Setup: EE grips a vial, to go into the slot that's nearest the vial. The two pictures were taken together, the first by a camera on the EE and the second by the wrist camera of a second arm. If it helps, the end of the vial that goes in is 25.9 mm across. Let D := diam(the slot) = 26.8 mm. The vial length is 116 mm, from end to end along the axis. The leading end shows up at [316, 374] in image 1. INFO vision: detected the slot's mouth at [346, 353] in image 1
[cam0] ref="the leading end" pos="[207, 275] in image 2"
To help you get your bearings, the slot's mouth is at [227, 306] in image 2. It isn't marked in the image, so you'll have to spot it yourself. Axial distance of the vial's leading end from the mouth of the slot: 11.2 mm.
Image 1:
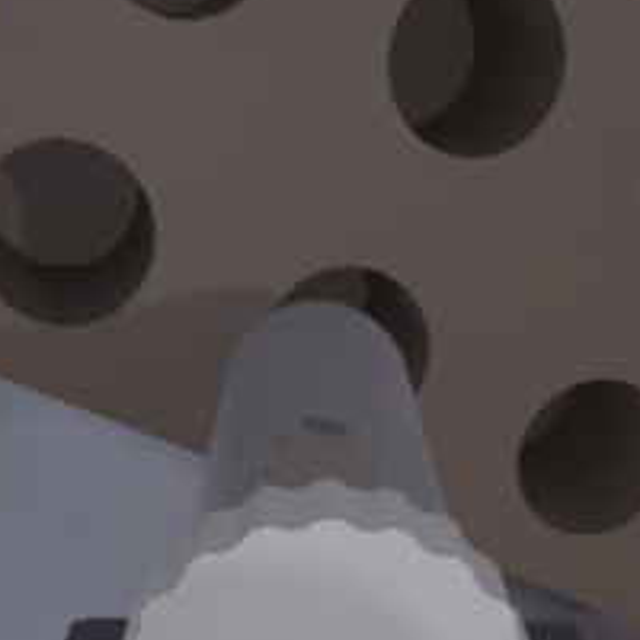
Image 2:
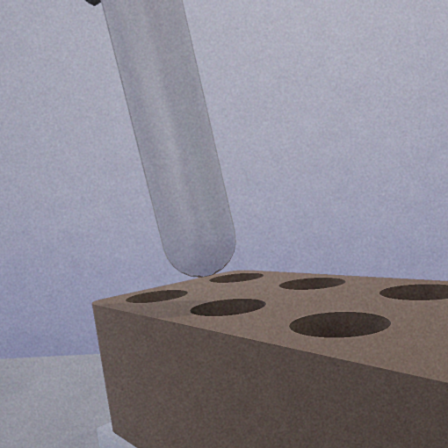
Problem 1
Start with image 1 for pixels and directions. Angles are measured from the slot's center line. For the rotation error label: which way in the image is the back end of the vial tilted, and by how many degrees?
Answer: Left, 9°
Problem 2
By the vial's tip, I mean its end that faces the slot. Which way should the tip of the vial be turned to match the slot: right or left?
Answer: Left
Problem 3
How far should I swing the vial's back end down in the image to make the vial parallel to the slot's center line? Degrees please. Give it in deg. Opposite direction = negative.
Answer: 1
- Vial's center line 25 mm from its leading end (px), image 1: [317, 417]
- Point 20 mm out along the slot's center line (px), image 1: [371, 385]
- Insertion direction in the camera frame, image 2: [0.10, 0.97, 0.23]
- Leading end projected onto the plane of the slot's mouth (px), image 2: [210, 306]
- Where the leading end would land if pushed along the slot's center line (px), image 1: [304, 356]
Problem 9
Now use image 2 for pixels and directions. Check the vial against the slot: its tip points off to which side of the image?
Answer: Right
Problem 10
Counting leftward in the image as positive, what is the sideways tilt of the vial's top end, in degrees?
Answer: 8°
